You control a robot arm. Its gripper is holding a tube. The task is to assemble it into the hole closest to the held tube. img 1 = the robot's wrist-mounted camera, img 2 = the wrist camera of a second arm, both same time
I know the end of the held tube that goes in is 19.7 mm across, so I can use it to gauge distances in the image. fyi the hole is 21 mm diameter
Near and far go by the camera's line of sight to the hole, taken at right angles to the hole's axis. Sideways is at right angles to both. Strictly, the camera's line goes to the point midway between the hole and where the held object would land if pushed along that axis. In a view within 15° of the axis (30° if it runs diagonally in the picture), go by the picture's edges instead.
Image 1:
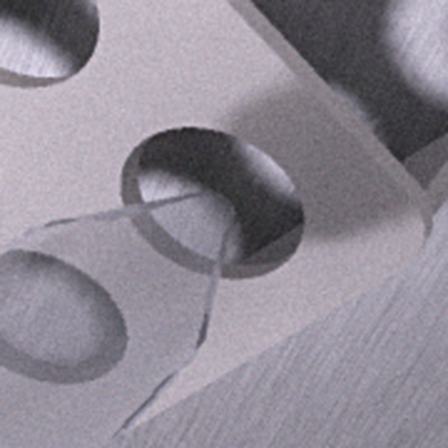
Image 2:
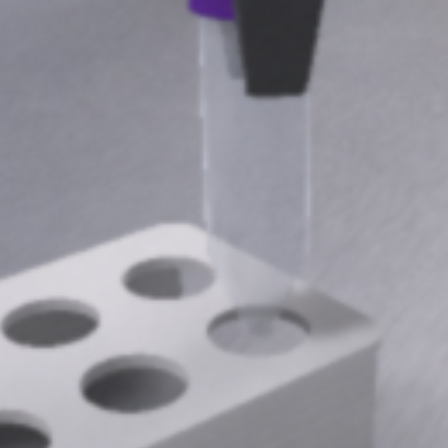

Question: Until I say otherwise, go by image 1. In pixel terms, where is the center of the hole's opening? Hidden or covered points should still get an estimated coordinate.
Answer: [213, 206]
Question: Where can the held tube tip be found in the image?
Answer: [213, 208]
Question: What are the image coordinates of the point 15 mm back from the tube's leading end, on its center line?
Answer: [124, 286]
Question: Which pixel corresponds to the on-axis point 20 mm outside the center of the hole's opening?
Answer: [88, 315]
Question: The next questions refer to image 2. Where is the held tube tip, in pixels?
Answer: [258, 329]
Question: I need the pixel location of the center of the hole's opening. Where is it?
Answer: [258, 329]
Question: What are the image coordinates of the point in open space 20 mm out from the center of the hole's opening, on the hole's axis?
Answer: [257, 240]
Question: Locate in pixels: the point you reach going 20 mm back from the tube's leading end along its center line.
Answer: [257, 239]
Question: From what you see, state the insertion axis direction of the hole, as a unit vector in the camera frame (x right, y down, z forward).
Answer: [0.06, 0.87, 0.48]
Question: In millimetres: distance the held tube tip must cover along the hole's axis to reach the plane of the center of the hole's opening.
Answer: 0.2 mm
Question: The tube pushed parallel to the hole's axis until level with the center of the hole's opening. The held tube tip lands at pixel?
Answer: [258, 330]
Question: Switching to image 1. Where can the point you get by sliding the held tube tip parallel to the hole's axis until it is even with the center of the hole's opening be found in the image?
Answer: [213, 207]
